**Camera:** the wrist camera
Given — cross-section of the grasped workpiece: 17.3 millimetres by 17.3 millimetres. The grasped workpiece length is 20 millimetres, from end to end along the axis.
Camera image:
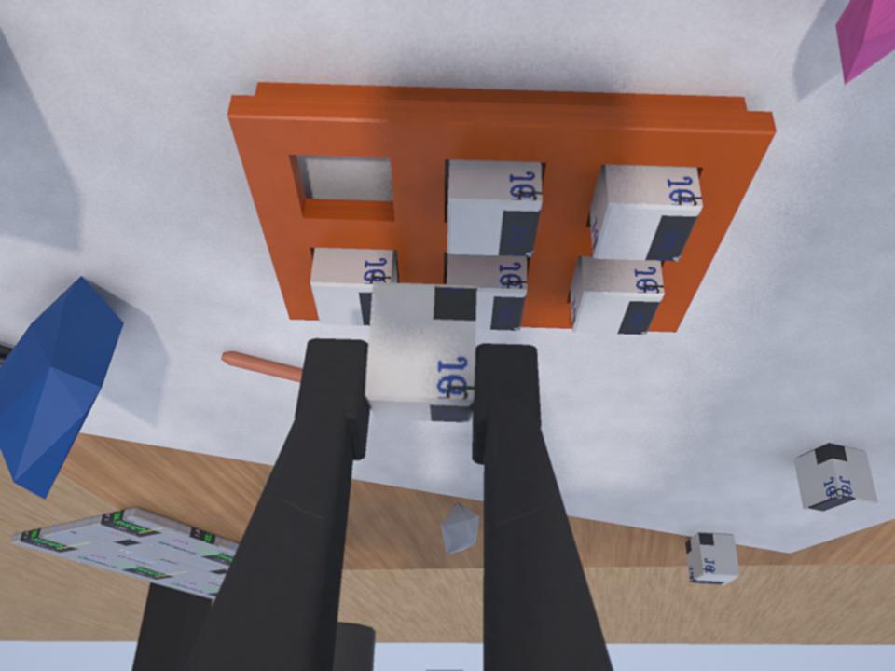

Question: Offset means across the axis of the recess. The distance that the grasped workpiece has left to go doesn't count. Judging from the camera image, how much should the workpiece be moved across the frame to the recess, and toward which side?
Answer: 17 mm toward the left
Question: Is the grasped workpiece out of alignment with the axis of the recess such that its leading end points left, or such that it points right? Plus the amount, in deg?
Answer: Left, 1 degree
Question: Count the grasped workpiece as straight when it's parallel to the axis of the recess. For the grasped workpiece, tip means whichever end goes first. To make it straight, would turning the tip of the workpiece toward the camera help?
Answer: No
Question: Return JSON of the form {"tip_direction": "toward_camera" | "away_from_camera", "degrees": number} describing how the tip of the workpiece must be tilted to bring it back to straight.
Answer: {"tip_direction": "away_from_camera", "degrees": 13}
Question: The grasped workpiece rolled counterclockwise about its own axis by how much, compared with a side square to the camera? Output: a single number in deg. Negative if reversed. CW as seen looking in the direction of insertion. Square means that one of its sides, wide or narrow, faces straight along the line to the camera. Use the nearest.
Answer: 2
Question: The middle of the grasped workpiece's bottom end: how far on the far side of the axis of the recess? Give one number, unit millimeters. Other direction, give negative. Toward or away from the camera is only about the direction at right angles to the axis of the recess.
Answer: -7
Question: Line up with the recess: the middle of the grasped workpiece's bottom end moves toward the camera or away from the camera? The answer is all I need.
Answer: Away
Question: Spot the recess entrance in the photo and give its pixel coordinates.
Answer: [344, 189]
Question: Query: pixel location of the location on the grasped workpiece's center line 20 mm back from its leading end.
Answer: [420, 411]
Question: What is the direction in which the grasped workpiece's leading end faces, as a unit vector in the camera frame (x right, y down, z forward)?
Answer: [0.04, -0.96, 0.29]
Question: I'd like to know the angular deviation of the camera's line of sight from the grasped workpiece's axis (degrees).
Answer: 71 degrees
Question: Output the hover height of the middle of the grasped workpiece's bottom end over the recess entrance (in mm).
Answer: 29 mm
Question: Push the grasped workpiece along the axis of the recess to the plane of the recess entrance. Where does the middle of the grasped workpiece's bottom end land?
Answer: [433, 175]
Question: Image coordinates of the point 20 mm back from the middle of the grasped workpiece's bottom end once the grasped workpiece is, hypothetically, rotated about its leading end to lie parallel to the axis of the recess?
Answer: [420, 402]
